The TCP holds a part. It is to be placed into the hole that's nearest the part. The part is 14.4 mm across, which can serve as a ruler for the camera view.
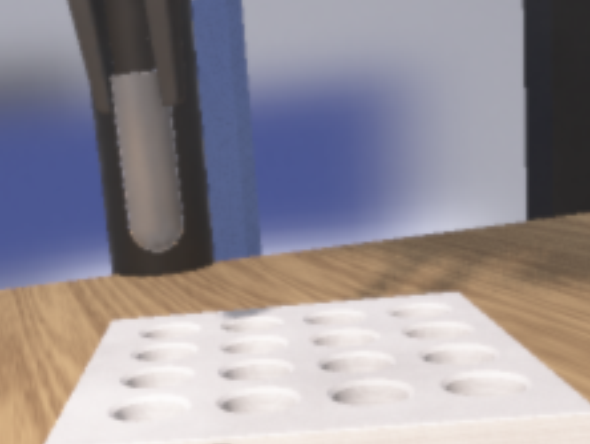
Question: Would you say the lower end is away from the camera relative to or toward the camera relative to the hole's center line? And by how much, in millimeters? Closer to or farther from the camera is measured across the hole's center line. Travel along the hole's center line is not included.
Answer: Hard to tell from this view: somewhere between 8.0 mm toward and 4.0 mm away. A closer look or another angle would help.

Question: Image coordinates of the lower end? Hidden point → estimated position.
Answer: (159, 250)

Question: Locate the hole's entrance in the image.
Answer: (164, 351)

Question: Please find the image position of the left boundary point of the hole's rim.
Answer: (134, 354)

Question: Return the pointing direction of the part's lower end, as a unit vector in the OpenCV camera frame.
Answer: [0.12, 0.96, 0.27]

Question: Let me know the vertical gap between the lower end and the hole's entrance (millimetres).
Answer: 28.3 mm

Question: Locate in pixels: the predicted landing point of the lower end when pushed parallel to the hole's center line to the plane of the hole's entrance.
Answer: (169, 352)
